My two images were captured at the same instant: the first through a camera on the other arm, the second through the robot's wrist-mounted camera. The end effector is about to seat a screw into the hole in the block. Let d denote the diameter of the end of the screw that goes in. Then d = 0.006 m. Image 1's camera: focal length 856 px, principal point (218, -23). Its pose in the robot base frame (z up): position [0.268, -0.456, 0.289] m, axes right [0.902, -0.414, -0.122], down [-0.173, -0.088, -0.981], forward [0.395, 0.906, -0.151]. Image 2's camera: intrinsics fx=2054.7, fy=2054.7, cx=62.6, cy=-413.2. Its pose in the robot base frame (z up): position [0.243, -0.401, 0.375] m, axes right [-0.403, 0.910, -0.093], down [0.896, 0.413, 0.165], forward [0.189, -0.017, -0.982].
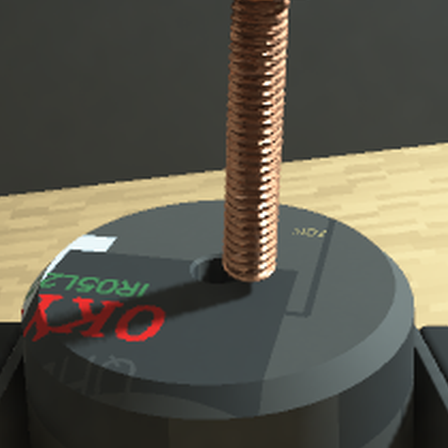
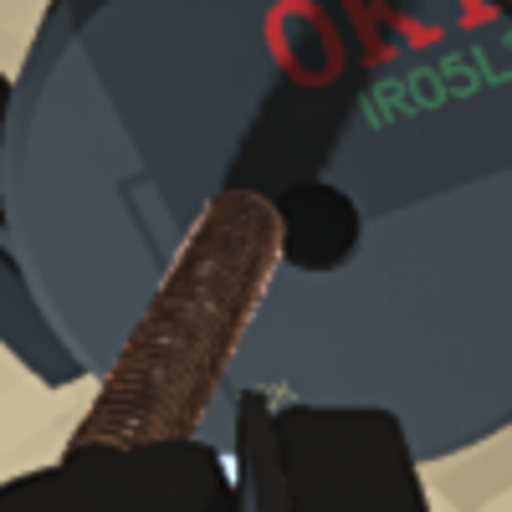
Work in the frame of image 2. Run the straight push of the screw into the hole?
No. Tilt the screw's rear end 9° right and 4° away from the camera, pivoting on its tip. Shift the screw 4.8 mm right. Then push it straight in.
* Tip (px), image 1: (248, 266)
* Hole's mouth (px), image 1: (219, 267)
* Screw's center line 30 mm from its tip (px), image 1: (259, 14)
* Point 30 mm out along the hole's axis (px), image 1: (210, 14)
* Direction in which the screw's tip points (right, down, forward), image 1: [-0.02, 0.95, 0.32]
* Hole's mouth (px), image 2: (315, 225)
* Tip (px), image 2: (244, 229)
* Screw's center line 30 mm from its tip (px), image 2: (120, 460)
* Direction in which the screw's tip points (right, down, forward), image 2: [0.31, -0.13, 0.94]
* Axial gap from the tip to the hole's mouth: 1.9 mm
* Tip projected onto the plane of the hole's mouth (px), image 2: (246, 214)
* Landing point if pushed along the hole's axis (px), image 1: (249, 282)
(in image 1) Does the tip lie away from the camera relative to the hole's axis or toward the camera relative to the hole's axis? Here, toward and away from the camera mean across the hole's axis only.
Toward
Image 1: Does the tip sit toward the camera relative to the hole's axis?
Yes
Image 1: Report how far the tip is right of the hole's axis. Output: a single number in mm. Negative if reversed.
3.3
